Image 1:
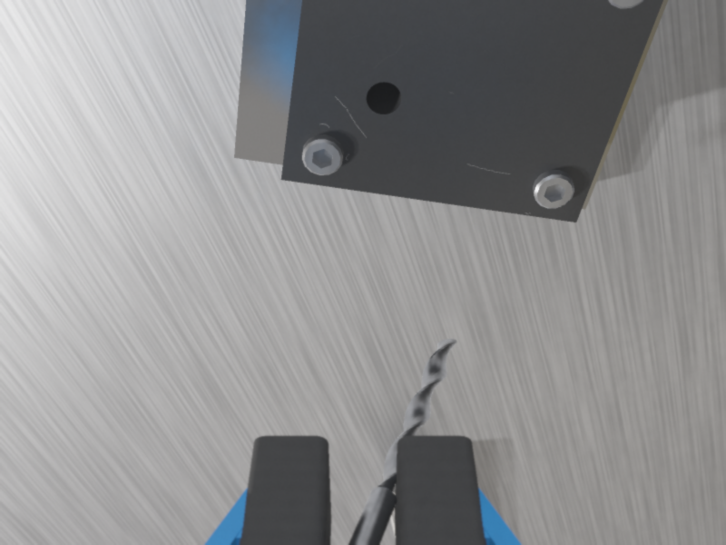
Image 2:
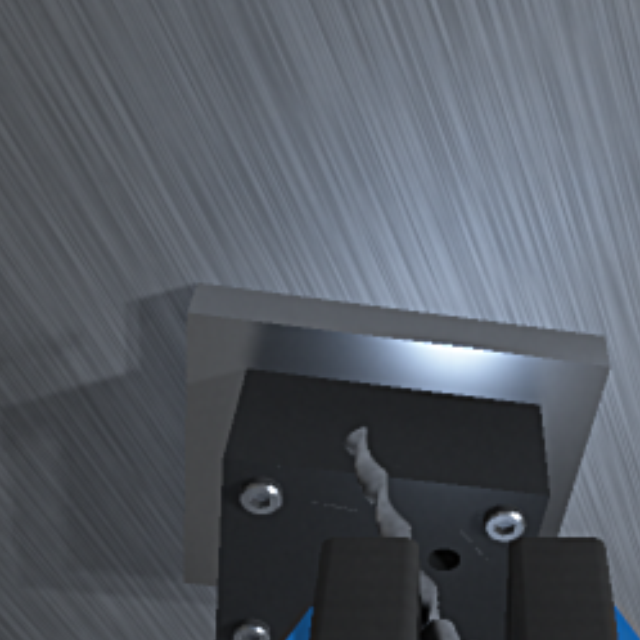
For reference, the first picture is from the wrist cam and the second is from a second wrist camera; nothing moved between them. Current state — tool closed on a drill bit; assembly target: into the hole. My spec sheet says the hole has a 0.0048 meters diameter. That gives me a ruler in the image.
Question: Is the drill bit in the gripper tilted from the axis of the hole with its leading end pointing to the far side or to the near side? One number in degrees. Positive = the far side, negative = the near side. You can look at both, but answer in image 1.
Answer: 2
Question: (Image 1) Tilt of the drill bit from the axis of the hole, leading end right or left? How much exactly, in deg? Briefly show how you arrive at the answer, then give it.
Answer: Leading end at (447, 343)
30 mm back along its center line: (383, 497)
If it were straight, that would be at (466, 510)
The difference has a component of 81.5 px left
At about 8.18 px/mm, that's 81.5 / 8.18 = 10.0 mm
Its back end leans asin(10.0 / 30) = 19° that way, so its leading end points right
So: Right, 19°
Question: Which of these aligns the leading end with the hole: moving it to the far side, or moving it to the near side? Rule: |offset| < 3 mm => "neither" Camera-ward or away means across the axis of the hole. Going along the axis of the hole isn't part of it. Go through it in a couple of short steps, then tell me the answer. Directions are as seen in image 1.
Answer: Image 1: leading end at (447, 343), hole at (383, 98)
Image 2: leading end at (355, 436), hole at (444, 559)
Let g be the gap along the axis, d the offset away from image 1's camera, and s the offset to the right in image 1
s ≈ 6.1 mm
In image 1 it looks 36.5 mm out along the axis: 0.42 g + 0.9 d - 0.06 s = 36.5
In image 2 it looks -14.1 mm out along the axis: 0.74 g - 0.66 d + 0.09 s = -14.1
Solving: g = 11.8 mm, d = 35.4 mm
So: Near side
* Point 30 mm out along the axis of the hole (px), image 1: (387, 219)
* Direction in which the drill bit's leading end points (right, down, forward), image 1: [0.34, -0.57, 0.75]
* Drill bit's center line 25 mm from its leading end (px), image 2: (421, 594)
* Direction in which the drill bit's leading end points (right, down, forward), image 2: [-0.34, -0.55, 0.76]
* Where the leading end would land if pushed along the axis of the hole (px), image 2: (362, 375)
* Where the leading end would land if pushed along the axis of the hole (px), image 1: (441, 294)
